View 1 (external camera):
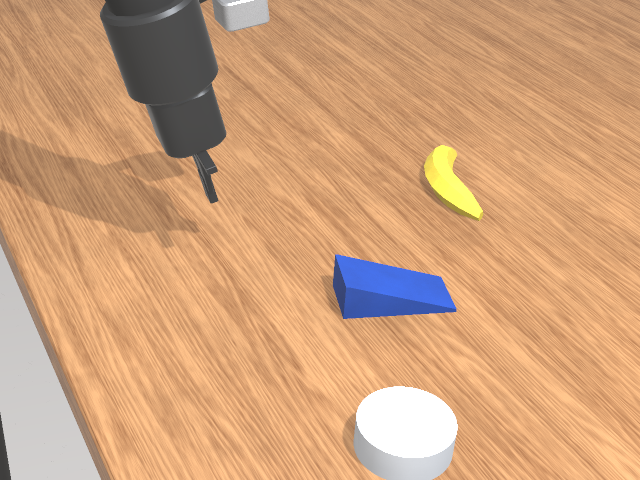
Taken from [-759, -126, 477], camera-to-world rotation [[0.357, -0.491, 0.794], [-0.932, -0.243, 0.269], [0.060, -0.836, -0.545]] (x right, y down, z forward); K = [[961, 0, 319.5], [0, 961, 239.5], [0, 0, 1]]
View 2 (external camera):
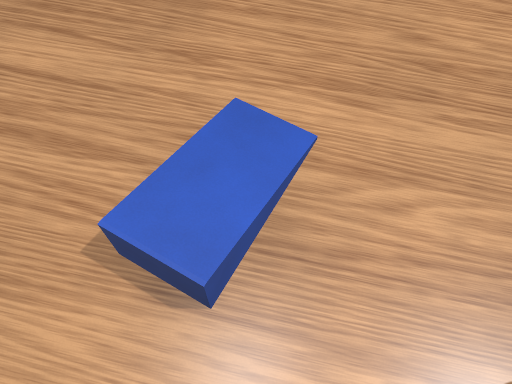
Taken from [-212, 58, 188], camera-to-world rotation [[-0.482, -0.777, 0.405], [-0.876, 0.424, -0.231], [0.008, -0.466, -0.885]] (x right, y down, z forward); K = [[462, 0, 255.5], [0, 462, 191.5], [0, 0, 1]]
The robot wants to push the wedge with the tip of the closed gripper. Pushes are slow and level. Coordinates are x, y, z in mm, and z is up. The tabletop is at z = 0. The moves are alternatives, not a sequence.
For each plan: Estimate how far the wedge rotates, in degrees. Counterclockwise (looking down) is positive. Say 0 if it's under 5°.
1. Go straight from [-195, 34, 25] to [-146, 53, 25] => -22
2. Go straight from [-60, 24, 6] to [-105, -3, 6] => -29
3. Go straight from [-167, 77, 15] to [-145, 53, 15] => 0
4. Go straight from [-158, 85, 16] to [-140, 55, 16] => 0
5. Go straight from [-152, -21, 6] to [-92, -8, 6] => 34
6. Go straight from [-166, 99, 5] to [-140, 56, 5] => 0
